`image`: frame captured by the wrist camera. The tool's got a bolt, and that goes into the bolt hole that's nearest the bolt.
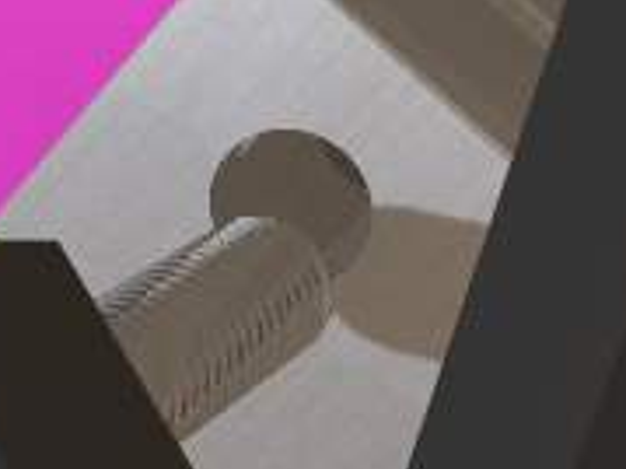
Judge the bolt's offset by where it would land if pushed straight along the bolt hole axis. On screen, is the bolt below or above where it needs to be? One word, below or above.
below
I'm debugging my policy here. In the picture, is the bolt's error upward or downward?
Downward
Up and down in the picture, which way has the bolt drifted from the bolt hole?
Down
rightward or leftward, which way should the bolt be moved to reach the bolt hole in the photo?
leftward
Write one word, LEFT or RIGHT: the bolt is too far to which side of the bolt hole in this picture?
RIGHT
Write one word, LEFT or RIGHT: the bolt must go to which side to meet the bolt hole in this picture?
LEFT
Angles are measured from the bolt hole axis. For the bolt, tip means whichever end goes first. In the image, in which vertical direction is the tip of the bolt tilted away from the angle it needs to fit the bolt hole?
Down
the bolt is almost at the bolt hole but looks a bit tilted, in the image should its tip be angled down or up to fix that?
its tip should be angled up.
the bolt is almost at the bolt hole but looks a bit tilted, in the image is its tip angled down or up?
its tip is angled down.
